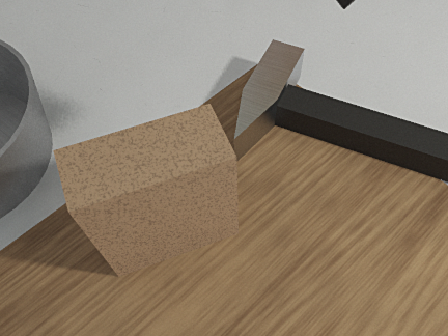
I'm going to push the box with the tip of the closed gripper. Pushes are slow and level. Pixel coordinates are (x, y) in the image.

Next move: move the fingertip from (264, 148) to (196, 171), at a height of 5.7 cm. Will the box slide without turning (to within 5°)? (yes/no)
yes

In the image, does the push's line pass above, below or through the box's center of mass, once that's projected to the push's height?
Through it

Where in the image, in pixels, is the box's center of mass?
(160, 198)

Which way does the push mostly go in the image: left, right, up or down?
left
